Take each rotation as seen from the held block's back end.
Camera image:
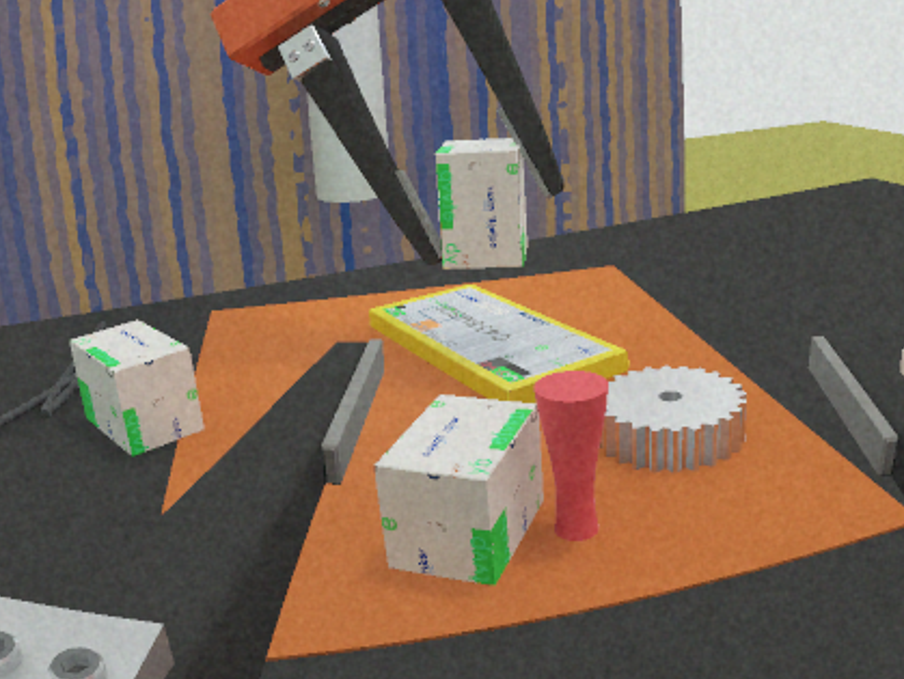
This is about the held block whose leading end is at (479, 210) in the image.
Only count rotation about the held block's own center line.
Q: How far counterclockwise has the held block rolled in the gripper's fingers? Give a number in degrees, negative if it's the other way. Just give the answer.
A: 28
